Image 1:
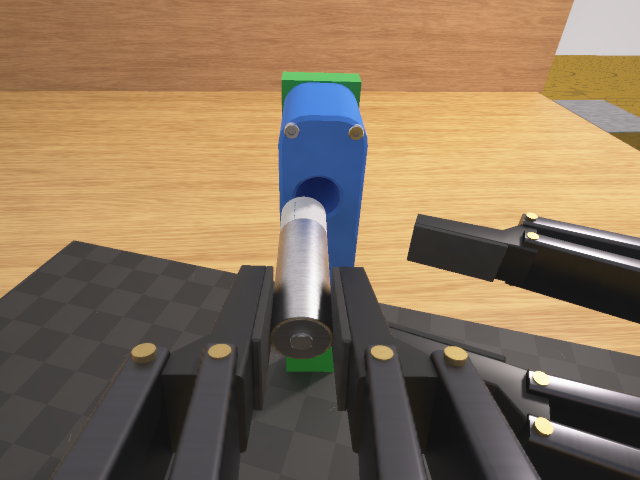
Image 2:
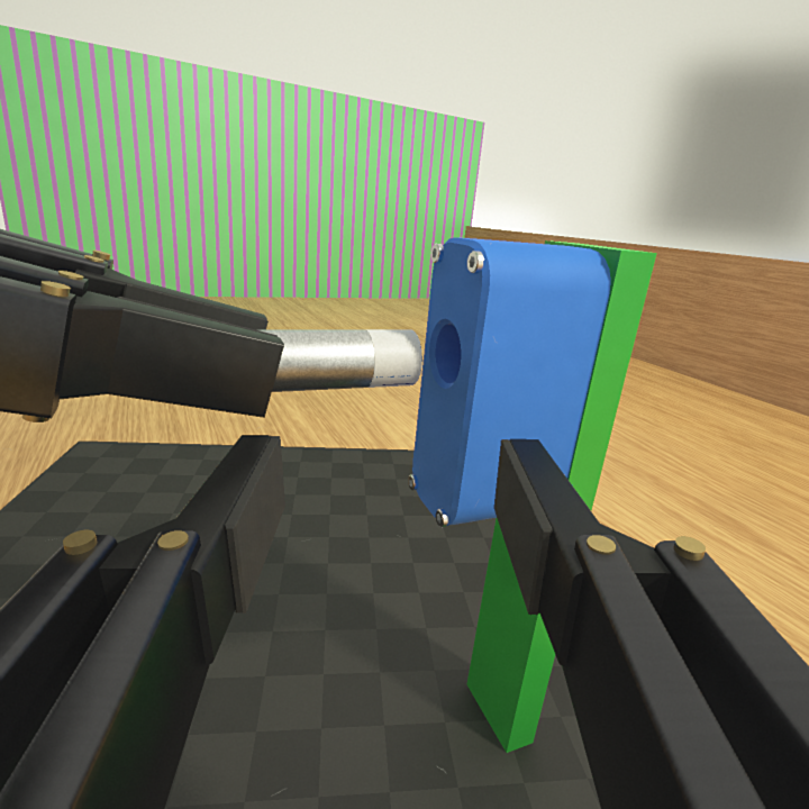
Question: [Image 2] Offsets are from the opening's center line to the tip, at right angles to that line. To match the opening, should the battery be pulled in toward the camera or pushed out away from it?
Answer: Pulled in
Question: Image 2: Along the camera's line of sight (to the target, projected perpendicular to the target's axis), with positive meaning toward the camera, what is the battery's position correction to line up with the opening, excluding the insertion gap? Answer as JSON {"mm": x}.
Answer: {"mm": 6.6}
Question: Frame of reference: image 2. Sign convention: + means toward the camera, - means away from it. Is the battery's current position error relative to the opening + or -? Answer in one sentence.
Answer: The error is -.
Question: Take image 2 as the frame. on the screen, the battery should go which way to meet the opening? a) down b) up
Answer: b
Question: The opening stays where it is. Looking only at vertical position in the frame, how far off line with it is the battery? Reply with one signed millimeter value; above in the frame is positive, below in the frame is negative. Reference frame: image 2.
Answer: -1.0 mm
